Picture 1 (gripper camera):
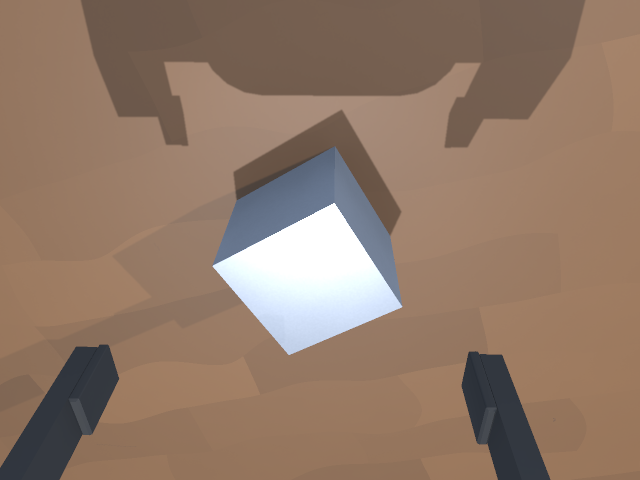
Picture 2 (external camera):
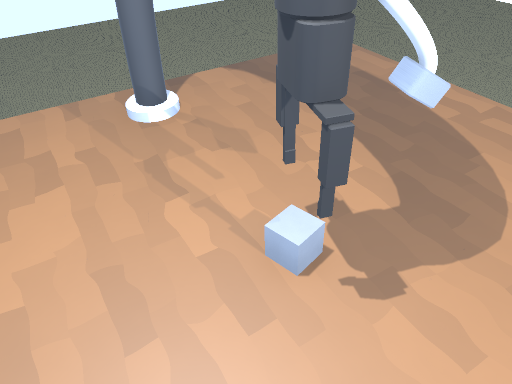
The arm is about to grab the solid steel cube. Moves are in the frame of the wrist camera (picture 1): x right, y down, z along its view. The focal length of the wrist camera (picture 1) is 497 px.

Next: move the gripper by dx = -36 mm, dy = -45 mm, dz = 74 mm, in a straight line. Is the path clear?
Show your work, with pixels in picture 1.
Path of the gripper's tip: (288, 364) to (206, 196)
Height above the table: 85 mm to 0 mm
After 46 mm, a finger hits the solid steel cube at (371, 260).
Answer: No.

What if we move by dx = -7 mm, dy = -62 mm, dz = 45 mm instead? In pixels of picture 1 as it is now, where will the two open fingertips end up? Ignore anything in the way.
(150, 133) and (399, 135)

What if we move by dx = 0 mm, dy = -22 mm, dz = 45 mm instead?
(172, 259) and (423, 263)

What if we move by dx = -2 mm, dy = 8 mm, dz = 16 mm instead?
(132, 378) and (440, 384)

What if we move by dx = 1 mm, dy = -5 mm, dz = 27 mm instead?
(157, 321) and (440, 326)

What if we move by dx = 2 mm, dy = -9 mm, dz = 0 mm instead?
(121, 320) and (471, 326)

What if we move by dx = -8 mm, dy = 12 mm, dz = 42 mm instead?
(145, 367) and (400, 372)

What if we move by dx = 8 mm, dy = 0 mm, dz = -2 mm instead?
(145, 362) and (500, 369)

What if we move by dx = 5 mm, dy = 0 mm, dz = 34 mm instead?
(177, 333) and (446, 338)
